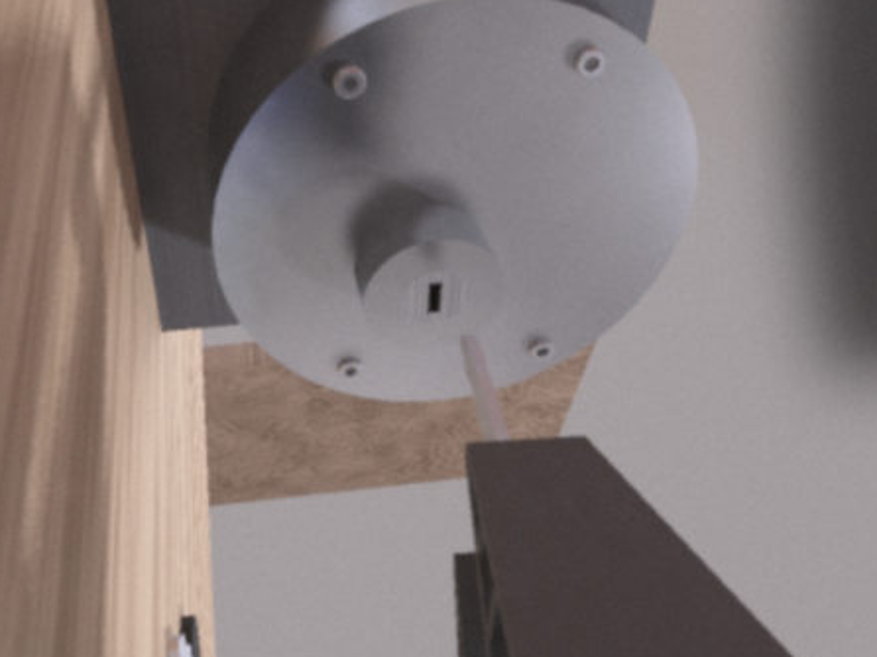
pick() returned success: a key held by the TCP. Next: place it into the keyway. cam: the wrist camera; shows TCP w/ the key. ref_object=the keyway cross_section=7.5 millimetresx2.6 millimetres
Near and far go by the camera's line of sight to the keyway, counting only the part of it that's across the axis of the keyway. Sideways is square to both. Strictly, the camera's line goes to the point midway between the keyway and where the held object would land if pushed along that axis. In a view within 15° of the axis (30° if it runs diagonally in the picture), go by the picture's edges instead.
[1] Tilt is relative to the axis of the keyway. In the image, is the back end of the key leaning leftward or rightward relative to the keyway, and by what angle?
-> Leftward, 3°
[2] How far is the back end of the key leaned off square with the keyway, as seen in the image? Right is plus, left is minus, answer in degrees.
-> -3°
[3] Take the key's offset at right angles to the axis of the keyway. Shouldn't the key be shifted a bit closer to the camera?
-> Yes
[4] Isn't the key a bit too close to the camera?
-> No
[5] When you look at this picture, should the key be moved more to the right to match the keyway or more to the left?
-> left
